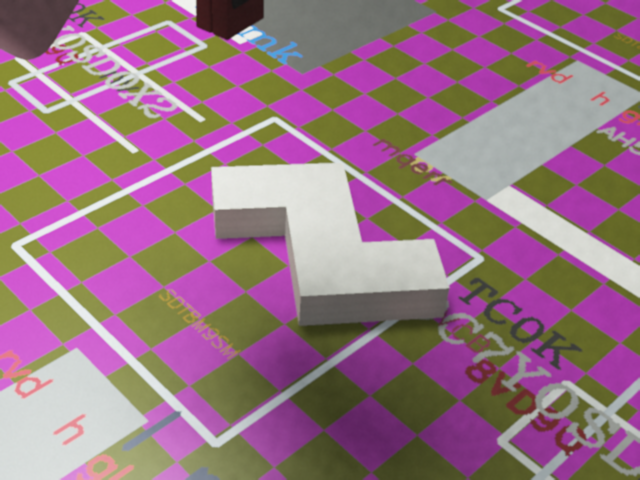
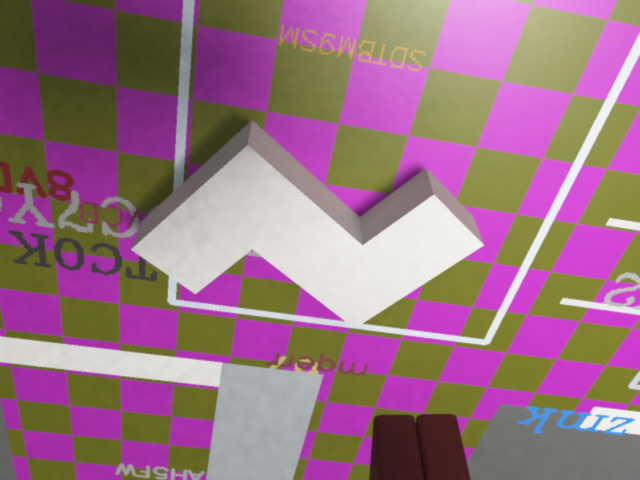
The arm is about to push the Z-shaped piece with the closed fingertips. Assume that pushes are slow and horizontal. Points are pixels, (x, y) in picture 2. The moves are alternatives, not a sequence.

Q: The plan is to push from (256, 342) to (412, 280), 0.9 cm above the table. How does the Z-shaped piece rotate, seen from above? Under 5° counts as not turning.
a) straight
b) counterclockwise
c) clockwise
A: b

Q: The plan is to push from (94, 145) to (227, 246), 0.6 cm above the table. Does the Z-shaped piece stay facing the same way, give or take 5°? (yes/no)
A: no

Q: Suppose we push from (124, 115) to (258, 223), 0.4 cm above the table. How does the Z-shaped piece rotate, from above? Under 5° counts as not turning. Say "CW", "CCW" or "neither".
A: CCW

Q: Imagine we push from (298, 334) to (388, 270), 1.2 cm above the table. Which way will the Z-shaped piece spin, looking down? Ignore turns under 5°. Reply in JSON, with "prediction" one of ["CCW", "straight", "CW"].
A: {"prediction": "CCW"}

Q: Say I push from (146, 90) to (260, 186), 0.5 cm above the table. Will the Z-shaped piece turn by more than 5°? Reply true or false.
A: false

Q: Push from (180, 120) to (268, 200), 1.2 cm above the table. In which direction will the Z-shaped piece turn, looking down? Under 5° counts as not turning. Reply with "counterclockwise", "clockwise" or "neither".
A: neither

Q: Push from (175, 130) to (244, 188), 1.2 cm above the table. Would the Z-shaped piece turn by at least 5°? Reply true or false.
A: false

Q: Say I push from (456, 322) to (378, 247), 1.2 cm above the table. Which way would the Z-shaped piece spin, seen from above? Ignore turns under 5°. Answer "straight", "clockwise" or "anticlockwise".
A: anticlockwise

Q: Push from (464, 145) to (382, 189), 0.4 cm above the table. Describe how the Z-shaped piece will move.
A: It slides along with almost no turn.
